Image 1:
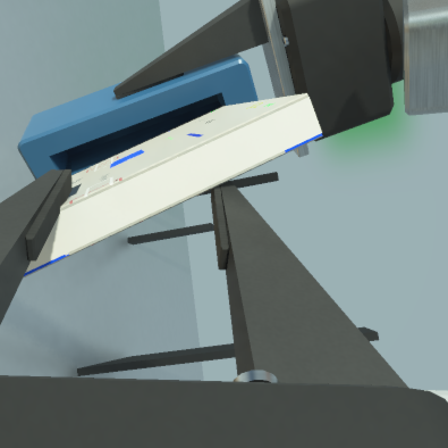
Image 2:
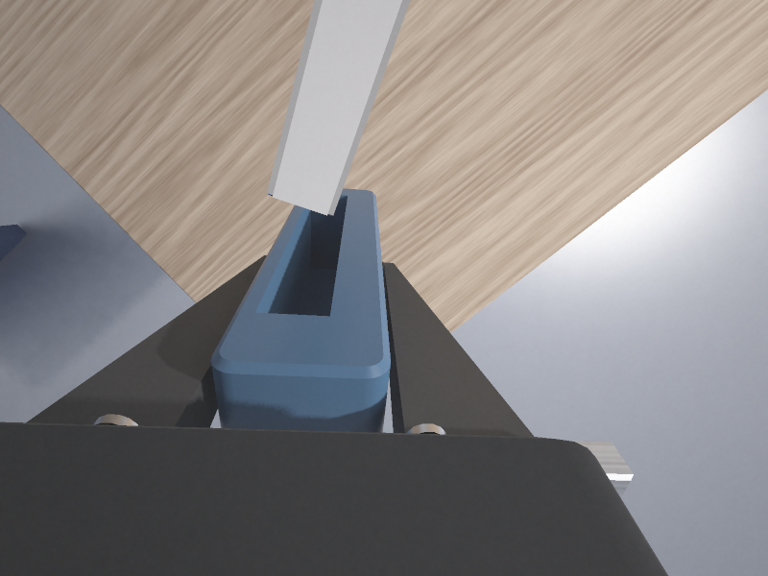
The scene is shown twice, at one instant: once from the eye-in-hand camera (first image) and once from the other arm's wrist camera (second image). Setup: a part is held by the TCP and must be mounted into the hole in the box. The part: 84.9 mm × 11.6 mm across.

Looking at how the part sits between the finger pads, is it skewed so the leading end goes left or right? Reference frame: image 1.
Left

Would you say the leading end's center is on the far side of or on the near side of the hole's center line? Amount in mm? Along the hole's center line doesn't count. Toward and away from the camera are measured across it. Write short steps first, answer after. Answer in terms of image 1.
Image 1: leading end at [141, 158], hole at [140, 137]
Image 2: leading end at [320, 135], hole at [317, 234]
Let g be the gap along the axis, d the offset away from image 1's camera, and s the offset to the right in image 1
s ≈ -0.9 mm
In image 1 it looks 9.1 mm out along the axis: 0.35 g + 0.94 d = 9.1
In image 2 it looks 25.3 mm out along the axis: 0.94 g + 0.13 d - 0.33 s = 25.3
Solving: g = 26.6 mm, d = -0.2 mm
Answer: 0.2 mm to the near side

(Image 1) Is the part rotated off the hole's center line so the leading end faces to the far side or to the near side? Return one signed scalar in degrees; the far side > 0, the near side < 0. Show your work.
Leading end at [141, 158]
50 mm back along its center line: [149, 169]
If it were straight, that would be at [147, 215]
The difference has a component of 42.2 px to the near side
At about 2.66 px/mm, that's 42.2 / 2.66 = 15.9 mm
Its tail end leans asin(15.9 / 50) = 19° that way, so its leading end points to the far side
Answer: 19

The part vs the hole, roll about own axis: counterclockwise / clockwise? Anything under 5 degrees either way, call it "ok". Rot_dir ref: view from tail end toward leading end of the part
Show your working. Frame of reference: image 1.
Across its leading end, its midline runs from [49, 200] to [228, 118]
Matched to the hole, that would run from [47, 196] to [230, 122]
So it's rolled about 2° counterclockwise
Answer: ok

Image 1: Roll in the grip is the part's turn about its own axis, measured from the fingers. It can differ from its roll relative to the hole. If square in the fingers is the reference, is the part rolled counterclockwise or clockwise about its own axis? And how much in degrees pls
28 degrees counterclockwise
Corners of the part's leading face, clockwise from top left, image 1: [42, 188], [223, 106], [234, 130], [56, 212]
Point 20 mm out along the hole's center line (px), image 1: [142, 153]
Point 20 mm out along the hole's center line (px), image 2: [317, 162]
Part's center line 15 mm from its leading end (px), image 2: [338, 74]
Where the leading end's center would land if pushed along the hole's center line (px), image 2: [319, 233]
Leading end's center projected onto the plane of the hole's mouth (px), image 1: [139, 137]
